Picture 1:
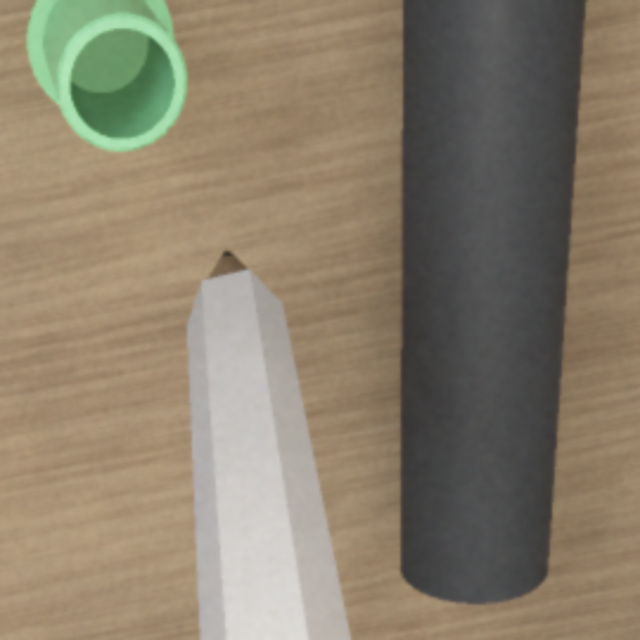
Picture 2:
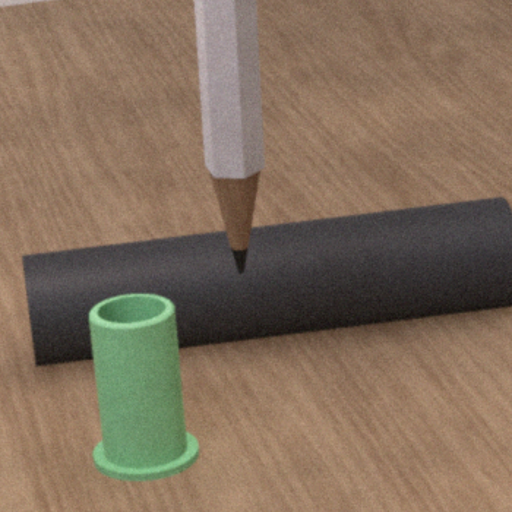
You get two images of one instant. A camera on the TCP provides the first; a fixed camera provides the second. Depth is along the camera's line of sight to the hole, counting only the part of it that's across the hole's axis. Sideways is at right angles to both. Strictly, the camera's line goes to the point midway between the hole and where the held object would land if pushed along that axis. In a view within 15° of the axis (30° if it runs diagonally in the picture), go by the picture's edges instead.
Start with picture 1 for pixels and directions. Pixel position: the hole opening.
(122, 84)

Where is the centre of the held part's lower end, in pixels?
(227, 254)

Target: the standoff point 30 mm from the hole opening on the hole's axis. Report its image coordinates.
(153, 146)

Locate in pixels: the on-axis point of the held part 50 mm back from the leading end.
(247, 422)

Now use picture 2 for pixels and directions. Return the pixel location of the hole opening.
(131, 309)

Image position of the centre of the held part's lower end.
(241, 271)

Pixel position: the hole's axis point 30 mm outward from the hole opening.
(115, 147)

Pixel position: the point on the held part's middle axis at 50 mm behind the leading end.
(225, 12)

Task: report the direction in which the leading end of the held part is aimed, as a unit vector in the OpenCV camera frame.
[0.07, 0.87, 0.48]

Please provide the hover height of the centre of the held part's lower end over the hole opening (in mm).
0.2 mm

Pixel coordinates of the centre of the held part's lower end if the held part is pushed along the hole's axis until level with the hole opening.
(241, 272)

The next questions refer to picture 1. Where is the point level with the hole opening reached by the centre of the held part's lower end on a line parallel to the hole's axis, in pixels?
(226, 254)

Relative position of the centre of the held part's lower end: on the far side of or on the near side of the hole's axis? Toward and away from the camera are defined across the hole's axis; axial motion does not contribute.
far side

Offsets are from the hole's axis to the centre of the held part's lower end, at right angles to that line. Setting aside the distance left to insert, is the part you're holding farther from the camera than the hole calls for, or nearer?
Farther

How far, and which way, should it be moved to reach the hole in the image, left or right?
1.5 mm left

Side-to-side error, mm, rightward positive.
1.5 mm

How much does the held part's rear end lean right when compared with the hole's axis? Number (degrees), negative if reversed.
-7

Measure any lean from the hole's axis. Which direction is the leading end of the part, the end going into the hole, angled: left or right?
right
